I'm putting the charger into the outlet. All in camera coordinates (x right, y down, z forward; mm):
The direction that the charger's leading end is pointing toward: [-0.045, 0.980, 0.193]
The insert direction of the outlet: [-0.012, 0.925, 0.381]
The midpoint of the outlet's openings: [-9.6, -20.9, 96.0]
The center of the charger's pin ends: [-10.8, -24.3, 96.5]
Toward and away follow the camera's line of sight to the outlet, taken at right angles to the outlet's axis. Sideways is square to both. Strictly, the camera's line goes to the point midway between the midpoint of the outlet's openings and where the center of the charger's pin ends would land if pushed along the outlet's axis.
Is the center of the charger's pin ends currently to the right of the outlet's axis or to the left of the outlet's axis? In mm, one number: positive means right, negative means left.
-1.1
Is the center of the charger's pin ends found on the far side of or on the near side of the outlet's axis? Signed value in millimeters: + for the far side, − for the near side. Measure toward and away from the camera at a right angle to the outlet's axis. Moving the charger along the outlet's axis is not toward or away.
1.8
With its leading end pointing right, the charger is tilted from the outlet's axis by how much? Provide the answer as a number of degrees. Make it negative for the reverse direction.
-3
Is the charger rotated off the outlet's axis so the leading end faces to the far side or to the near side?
near side
